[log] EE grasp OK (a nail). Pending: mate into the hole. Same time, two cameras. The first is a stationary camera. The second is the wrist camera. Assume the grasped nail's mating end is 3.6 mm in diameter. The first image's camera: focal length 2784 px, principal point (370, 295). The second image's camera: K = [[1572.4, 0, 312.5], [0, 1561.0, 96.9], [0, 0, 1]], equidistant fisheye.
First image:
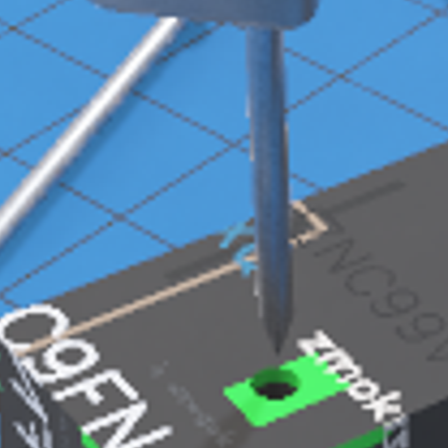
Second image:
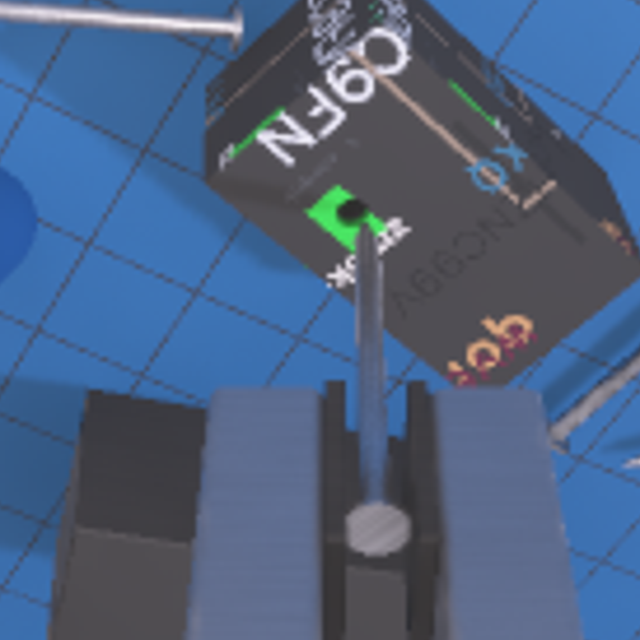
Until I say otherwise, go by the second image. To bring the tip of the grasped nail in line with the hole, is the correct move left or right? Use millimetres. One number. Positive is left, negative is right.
1.8
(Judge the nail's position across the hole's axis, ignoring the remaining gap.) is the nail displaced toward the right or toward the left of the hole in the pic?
toward the right
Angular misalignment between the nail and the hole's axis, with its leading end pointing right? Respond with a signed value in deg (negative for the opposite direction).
4
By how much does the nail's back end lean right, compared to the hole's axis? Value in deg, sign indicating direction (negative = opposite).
-4
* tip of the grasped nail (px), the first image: (277, 352)
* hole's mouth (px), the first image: (275, 383)
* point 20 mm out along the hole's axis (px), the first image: (271, 222)
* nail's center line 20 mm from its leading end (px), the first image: (271, 198)
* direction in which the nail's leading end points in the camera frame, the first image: [0.01, 0.74, 0.67]
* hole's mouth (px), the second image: (352, 213)
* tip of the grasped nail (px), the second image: (365, 221)
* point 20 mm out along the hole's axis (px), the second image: (363, 287)
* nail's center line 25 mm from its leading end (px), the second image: (368, 317)
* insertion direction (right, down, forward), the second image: [-0.06, -0.45, 0.89]
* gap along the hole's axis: 2.5 mm
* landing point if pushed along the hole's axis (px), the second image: (363, 212)
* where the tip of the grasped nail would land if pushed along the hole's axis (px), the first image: (278, 372)
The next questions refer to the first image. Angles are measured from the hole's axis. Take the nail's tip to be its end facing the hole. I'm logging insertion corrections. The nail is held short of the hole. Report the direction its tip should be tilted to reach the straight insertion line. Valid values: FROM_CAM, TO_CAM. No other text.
TO_CAM
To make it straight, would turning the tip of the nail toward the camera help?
Yes
